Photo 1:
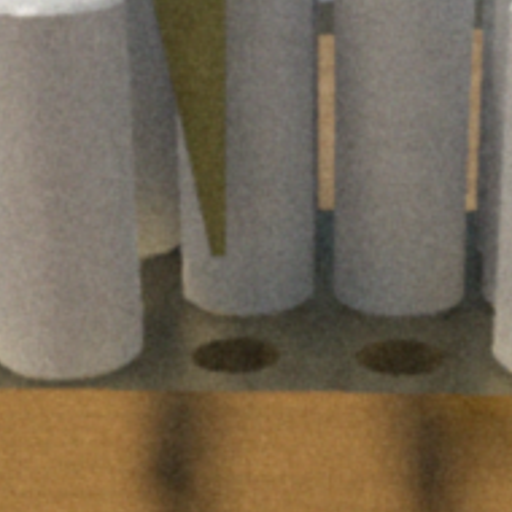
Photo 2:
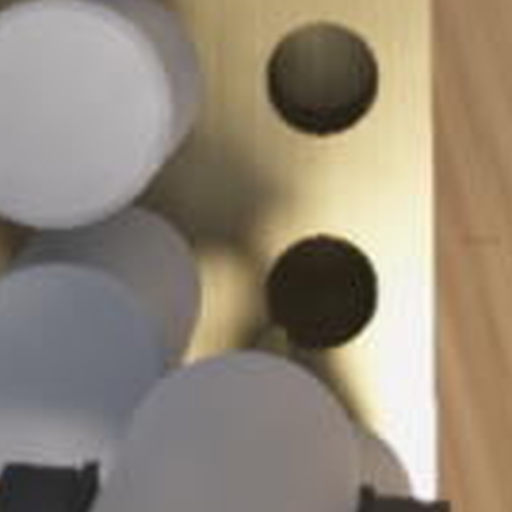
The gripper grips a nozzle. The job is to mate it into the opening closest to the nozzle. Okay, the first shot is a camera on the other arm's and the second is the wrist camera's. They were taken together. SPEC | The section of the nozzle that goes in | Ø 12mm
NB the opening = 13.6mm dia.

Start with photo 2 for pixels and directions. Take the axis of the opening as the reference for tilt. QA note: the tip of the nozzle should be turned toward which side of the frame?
Left
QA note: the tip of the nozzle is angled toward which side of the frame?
Right
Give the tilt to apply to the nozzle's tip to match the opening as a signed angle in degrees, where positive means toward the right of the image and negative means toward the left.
-3°
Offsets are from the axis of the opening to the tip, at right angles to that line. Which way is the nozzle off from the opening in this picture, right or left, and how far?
Left, 5.2 mm
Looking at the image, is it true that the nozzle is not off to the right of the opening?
Yes
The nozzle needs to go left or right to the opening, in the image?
Right
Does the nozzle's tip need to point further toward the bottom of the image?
Yes
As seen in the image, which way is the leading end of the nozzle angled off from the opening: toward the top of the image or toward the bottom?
top
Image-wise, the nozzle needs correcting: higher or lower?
Higher
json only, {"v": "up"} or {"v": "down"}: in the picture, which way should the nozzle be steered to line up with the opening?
{"v": "up"}
